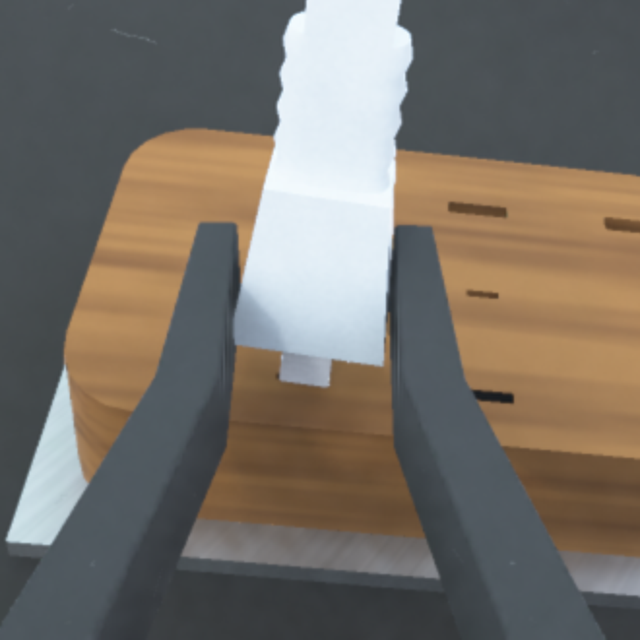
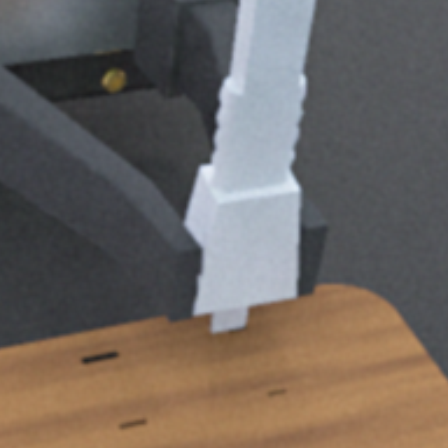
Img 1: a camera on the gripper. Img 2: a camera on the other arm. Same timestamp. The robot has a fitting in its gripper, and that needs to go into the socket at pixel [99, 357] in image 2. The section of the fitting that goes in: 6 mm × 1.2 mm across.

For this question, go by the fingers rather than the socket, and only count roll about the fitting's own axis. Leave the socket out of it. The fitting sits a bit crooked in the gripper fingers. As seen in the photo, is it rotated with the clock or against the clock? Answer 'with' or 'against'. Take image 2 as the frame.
with

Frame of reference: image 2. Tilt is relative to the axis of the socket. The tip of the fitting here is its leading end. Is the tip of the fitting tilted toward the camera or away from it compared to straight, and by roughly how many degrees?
Away from the camera, 6°

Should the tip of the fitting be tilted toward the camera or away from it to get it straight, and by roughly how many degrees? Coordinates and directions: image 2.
Toward the camera, 6°

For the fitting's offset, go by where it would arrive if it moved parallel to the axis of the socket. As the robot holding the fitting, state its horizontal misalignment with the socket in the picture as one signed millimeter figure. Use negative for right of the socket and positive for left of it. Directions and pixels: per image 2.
-20.7 mm

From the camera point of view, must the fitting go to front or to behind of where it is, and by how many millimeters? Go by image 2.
To front, 9.4 mm
